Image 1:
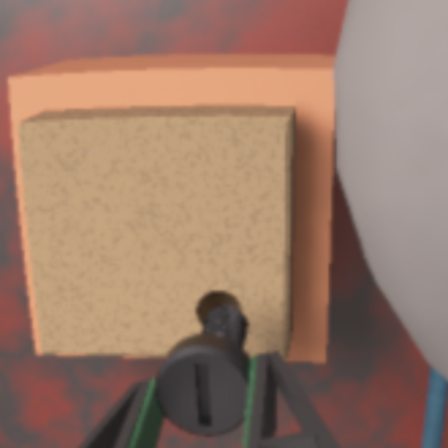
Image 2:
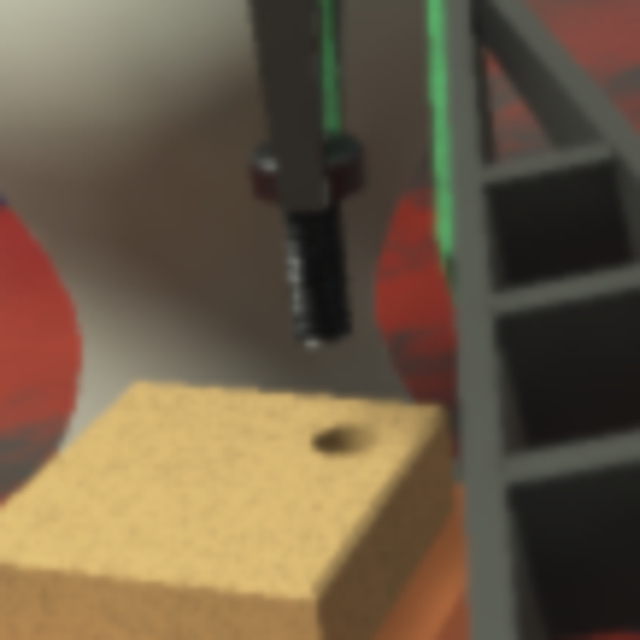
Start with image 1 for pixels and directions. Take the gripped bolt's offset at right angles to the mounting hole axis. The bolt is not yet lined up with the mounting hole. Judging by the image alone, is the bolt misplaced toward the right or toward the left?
Toward the right
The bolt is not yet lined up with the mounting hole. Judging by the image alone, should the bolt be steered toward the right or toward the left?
Toward the left
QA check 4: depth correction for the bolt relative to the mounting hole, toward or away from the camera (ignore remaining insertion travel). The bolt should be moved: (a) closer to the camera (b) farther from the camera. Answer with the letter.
b
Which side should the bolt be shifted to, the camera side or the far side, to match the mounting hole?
The far side, 4.1 mm.
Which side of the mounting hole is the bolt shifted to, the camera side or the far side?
The camera side, 4.1 mm.
